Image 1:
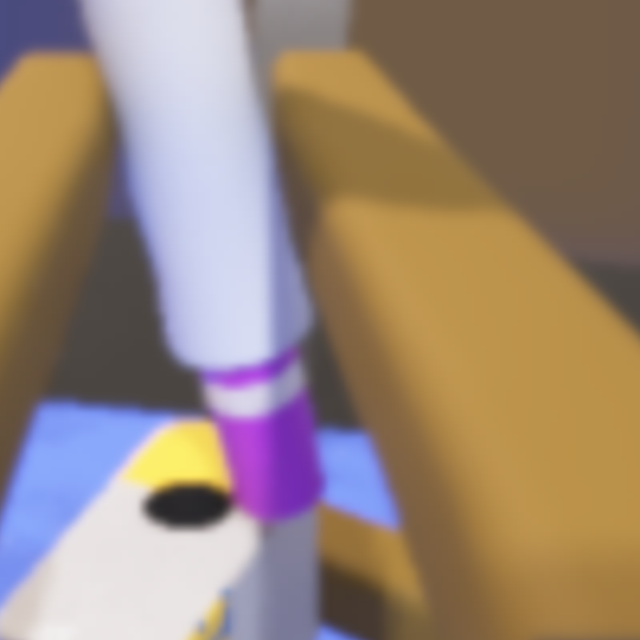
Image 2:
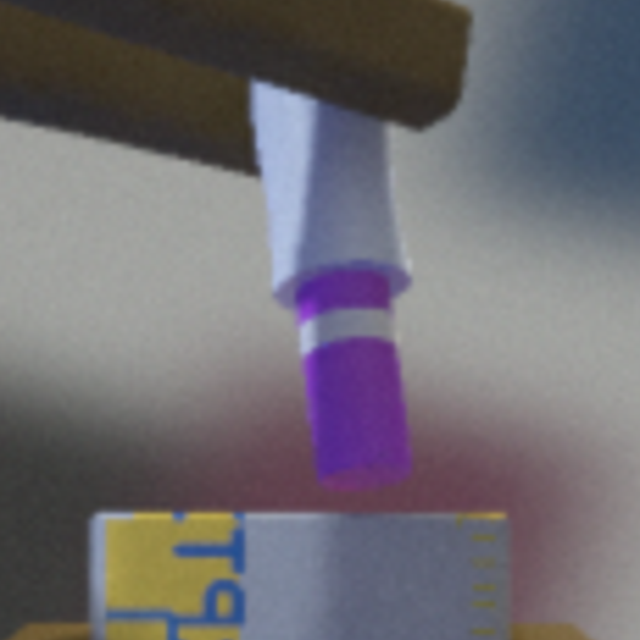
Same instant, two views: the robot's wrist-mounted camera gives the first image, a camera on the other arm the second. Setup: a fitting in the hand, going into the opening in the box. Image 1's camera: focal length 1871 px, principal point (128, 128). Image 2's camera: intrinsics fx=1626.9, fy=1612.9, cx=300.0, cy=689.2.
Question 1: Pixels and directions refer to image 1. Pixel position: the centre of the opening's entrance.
(188, 504)
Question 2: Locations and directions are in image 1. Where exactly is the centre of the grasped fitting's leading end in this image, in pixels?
(281, 493)
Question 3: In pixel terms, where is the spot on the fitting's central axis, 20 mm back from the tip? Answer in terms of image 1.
(234, 302)
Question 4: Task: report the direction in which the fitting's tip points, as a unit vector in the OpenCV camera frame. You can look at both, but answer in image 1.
[0.23, 0.89, 0.40]
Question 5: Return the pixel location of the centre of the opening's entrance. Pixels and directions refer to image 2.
(353, 520)
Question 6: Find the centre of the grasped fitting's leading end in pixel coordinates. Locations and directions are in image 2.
(365, 477)
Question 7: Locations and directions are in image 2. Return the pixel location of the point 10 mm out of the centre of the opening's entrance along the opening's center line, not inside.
(353, 413)
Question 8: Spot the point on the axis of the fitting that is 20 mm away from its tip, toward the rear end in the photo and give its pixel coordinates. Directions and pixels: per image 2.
(339, 262)
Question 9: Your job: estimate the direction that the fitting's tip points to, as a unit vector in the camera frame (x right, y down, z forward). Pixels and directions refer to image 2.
[0.11, 0.98, -0.14]
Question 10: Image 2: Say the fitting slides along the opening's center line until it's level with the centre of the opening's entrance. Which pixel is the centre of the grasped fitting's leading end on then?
(365, 511)
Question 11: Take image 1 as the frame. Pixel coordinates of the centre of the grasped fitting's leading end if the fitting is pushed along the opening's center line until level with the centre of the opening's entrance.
(281, 521)
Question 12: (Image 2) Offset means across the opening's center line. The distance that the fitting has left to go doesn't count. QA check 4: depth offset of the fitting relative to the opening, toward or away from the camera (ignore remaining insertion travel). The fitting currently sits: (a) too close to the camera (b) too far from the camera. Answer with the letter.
a
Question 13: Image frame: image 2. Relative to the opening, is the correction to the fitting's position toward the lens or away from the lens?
Away from the lens
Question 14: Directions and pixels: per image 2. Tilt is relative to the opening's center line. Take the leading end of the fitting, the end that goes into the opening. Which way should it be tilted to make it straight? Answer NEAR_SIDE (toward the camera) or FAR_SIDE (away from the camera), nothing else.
FAR_SIDE
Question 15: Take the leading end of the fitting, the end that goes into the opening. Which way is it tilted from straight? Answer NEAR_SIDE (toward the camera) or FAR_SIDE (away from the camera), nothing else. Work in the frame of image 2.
NEAR_SIDE
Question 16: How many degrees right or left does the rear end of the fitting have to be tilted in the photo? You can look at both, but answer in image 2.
7° right.
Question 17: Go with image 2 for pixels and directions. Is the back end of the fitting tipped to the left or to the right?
left
